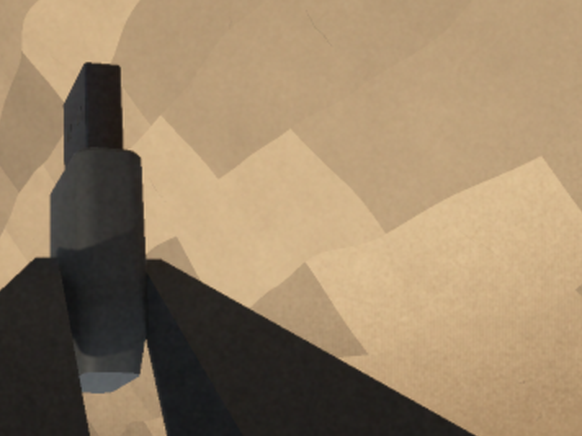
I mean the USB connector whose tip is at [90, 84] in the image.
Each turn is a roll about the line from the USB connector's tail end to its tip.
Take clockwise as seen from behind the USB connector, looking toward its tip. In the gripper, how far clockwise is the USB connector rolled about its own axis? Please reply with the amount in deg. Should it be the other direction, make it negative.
+9.8
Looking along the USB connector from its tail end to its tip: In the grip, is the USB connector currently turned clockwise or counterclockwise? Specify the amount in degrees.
9.8° clockwise
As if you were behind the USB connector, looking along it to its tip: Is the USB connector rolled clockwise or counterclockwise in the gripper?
clockwise
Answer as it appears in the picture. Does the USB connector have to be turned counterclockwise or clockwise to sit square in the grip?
counterclockwise
